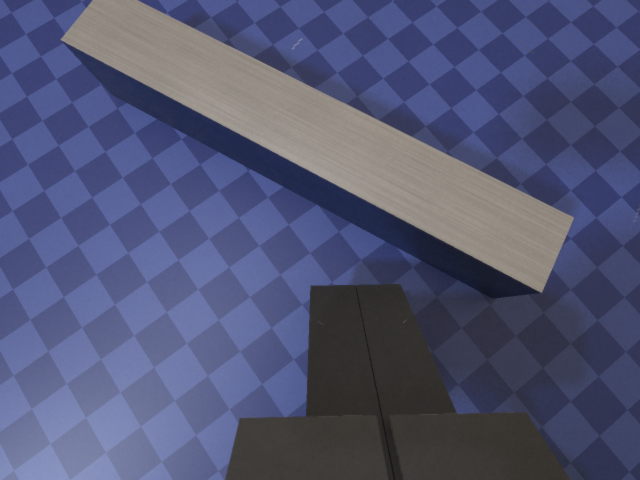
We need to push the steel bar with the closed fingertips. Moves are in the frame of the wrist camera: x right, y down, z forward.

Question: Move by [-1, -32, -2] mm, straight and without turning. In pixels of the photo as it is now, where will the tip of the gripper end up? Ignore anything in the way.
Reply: [351, 208]

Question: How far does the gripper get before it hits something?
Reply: About 19 mm

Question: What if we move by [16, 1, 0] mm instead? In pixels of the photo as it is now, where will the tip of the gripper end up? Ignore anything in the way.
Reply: [406, 317]
